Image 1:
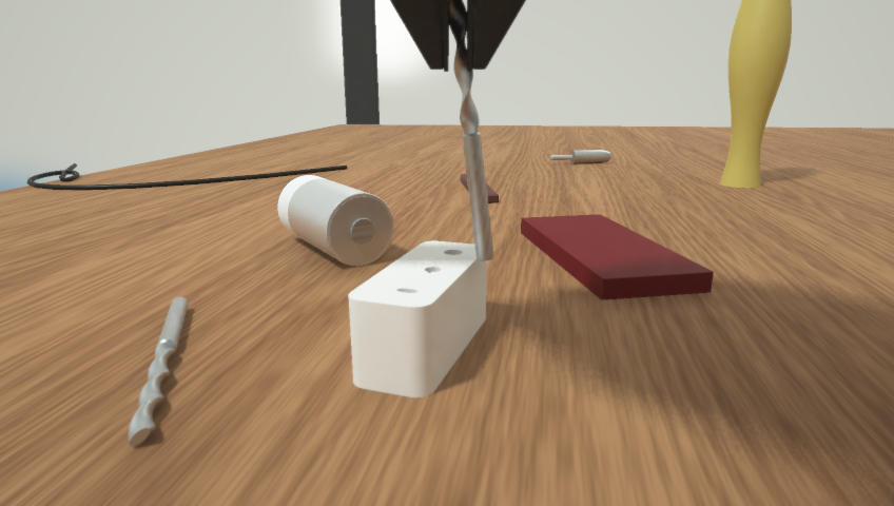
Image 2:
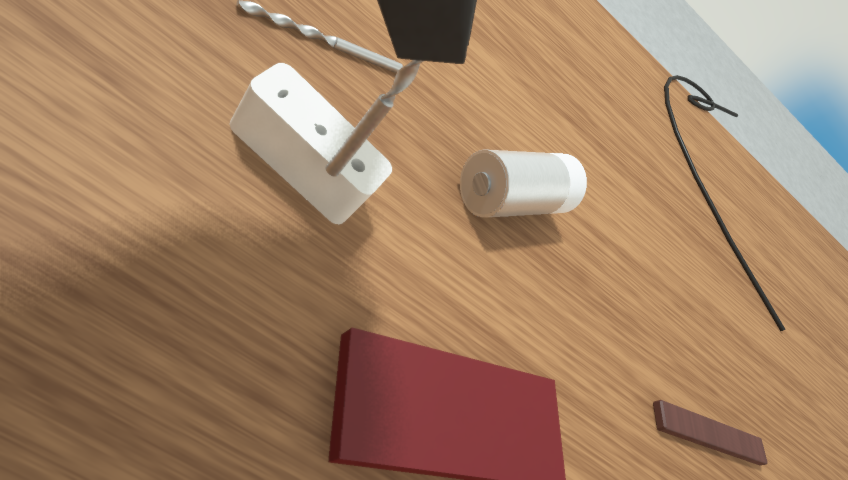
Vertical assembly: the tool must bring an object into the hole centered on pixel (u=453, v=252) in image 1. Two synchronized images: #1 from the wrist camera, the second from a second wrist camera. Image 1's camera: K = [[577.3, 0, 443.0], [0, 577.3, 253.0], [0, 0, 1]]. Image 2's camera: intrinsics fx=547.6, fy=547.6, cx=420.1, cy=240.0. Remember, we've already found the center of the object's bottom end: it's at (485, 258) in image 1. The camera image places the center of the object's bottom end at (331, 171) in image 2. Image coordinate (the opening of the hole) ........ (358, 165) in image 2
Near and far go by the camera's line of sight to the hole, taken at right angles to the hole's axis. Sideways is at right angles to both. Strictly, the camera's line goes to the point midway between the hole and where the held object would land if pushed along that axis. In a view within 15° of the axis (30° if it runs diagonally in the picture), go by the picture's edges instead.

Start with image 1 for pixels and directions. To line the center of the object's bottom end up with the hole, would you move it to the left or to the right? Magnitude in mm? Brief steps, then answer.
Leading end at (485, 258), hole at (453, 252)
Gap along the axis ≈ 0.4 mm
Pushed straight in, it lands at (485, 260)
Its miss has a component of 32.3 px to the right
Scale that way ≈ 3.98 px/mm
Offset = 32.3 / 3.98 = 8.1 mm
Answer: 8.1 mm left
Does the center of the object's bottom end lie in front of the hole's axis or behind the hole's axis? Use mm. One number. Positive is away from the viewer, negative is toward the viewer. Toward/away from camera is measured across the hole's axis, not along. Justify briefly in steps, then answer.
Image 1: leading end at (485, 258), hole at (453, 252)
Image 2: leading end at (331, 171), hole at (358, 165)
Let g be the gap along the axis, d the offset away from image 1's camera, and s the offset to the right in image 1
s ≈ 8.1 mm
In image 1 it looks -1.6 mm out along the axis: 0.96 g + 0.28 d - 0.01 s = -1.6
In image 2 it looks -4.5 mm across the axis (right is positive): 0.97 d + 0.26 s = -4.5
Solving: g = 0.4 mm, d = -6.8 mm
Answer: -6.8
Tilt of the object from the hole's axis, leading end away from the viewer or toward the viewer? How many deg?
0°
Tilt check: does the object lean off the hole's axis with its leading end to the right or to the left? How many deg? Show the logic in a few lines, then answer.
Leading end at (485, 258)
50 mm back along its center line: (460, 44)
If it were straight, that would be at (488, 42)
The difference has a component of 28.0 px to the left
At about 4.53 px/mm, that's 28.0 / 4.53 = 6.2 mm
Its upper end leans asin(6.2 / 50) = 7° that way, so its leading end points to the right
Answer: 7° right
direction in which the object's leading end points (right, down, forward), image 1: [0.13, 0.95, 0.28]
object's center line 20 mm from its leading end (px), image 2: (366, 126)
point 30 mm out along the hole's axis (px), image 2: (411, 106)
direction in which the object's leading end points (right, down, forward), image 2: [-0.57, 0.52, 0.63]
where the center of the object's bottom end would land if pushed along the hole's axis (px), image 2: (331, 172)
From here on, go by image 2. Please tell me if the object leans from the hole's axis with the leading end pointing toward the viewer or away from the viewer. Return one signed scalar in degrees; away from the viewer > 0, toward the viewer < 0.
-7
